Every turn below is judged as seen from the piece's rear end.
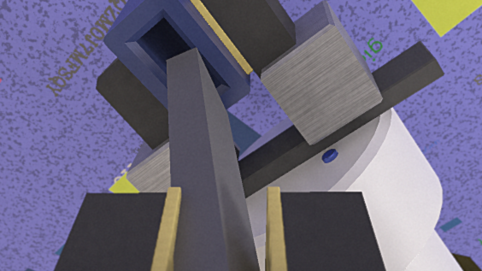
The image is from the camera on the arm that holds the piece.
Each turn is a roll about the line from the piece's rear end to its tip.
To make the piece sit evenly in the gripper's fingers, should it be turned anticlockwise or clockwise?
Clockwise
